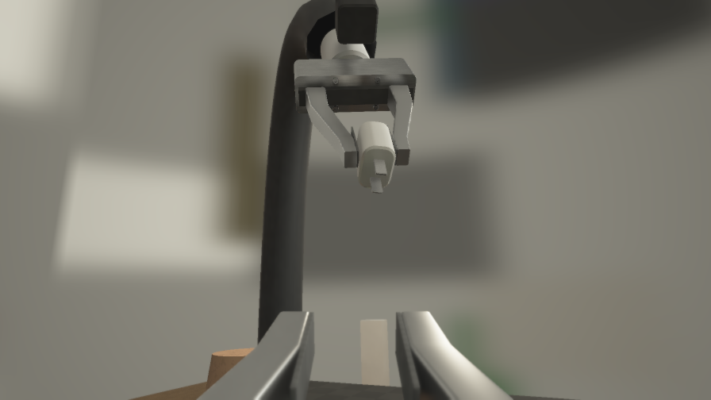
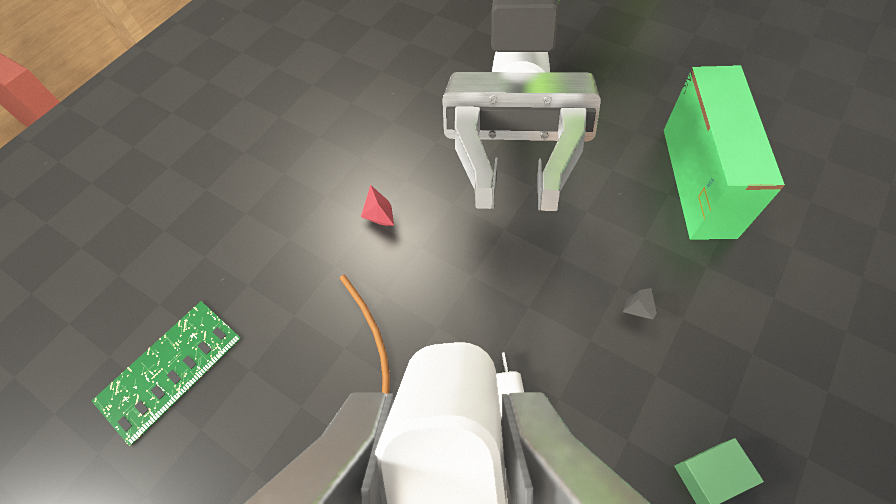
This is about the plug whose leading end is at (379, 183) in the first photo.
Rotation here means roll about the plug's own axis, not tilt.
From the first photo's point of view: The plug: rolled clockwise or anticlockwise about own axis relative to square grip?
clockwise
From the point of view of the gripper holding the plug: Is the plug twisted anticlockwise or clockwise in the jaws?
anticlockwise
